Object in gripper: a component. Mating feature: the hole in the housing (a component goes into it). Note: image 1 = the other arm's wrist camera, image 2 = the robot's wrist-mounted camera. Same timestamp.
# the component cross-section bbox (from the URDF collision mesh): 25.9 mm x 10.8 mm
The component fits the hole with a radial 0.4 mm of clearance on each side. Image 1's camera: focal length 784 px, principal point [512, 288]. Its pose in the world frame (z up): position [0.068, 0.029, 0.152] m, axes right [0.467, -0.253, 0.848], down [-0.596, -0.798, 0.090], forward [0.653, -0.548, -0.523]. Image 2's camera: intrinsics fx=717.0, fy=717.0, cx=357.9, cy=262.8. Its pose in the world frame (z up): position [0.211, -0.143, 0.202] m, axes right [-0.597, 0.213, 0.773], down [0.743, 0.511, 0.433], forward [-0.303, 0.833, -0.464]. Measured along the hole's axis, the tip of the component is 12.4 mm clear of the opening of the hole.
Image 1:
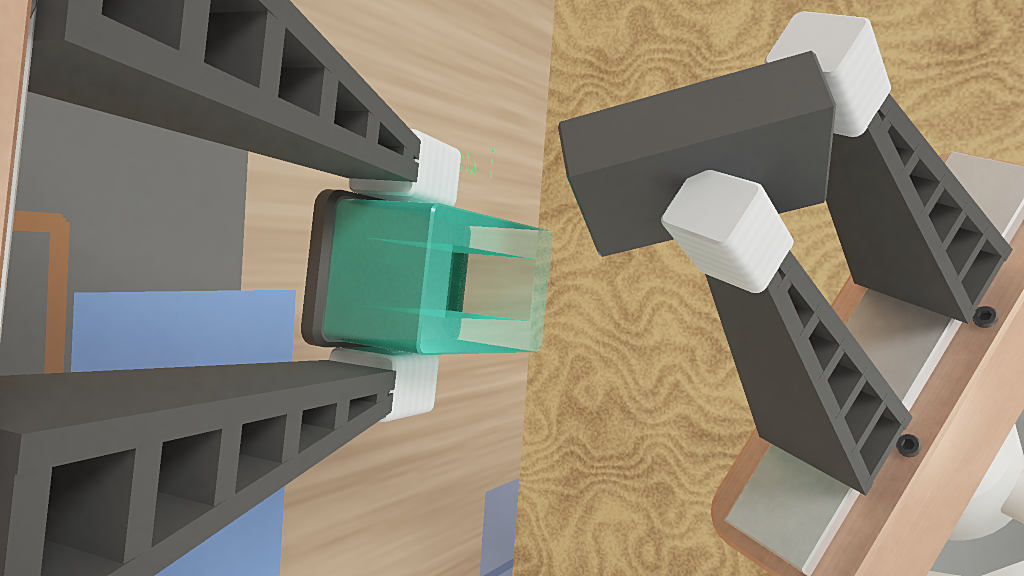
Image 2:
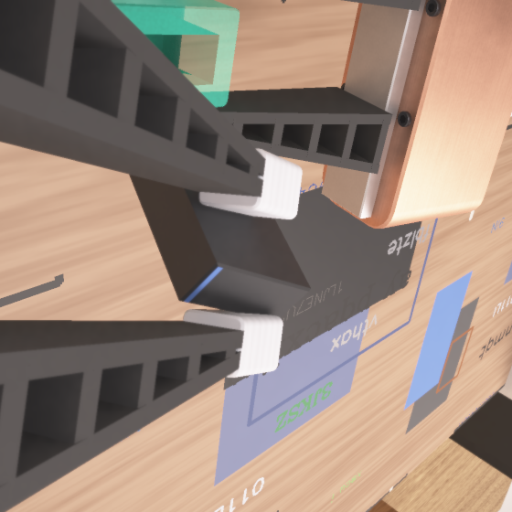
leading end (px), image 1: [579, 194]
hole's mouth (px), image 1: [494, 286]
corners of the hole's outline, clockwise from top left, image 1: [452, 244], [536, 259], [529, 321], [444, 317]
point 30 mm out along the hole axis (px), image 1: [659, 303]
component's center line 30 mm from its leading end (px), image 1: [760, 146]
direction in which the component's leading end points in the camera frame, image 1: [-0.95, 0.23, 0.20]
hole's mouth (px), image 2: [170, 61]
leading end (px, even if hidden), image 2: [185, 156]
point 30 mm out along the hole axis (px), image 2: [268, 106]
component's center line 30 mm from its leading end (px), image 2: [232, 258]
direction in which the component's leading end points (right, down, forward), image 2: [-0.43, -0.75, 0.50]
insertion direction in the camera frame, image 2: [-0.77, -0.43, 0.46]
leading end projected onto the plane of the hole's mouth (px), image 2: [148, 136]
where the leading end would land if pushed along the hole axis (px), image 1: [516, 192]
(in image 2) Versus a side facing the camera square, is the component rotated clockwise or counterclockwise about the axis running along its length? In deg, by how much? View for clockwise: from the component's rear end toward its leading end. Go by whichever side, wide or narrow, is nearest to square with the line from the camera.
counterclockwise, 34 degrees
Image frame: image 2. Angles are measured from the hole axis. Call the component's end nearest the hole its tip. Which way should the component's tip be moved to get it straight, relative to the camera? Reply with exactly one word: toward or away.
toward
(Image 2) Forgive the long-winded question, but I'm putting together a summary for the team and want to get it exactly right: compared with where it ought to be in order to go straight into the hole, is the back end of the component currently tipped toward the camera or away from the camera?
Toward
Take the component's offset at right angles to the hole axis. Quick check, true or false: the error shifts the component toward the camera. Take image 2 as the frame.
False
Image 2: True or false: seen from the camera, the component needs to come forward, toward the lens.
True
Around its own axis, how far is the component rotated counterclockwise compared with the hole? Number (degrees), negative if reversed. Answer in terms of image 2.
-22
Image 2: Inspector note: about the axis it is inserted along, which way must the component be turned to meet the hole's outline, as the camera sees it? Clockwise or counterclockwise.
counterclockwise
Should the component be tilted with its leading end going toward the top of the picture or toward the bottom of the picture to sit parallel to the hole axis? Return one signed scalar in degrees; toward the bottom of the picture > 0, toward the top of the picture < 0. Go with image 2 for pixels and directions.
26
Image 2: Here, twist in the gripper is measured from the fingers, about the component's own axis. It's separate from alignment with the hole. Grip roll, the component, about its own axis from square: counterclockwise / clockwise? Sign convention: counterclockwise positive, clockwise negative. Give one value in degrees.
-9
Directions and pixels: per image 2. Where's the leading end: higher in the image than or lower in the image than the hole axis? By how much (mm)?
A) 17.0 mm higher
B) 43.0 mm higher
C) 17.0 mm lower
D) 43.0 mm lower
C
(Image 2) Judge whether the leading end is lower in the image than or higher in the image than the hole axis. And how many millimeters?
lower, 17.0 mm
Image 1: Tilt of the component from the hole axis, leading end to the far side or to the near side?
near side
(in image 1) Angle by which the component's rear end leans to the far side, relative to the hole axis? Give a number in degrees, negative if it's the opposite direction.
20
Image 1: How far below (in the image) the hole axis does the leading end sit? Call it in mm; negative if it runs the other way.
-16.5
